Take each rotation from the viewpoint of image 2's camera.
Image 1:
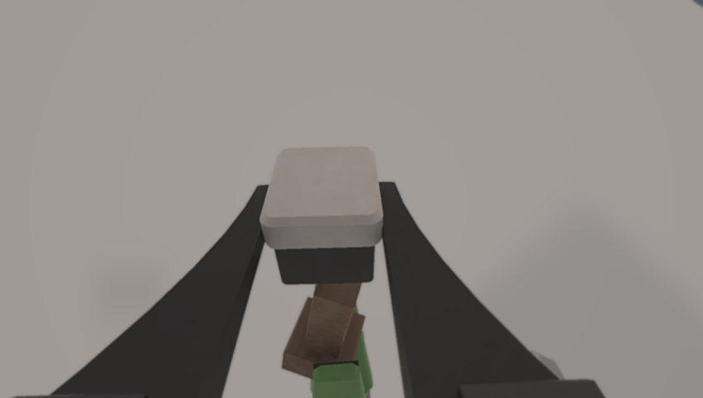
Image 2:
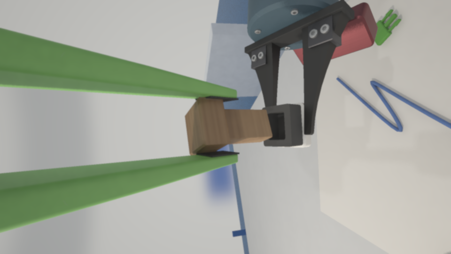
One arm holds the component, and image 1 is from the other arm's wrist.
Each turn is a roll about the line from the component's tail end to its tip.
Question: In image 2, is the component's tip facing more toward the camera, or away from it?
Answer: Away
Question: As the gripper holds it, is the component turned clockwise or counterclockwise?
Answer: Counterclockwise
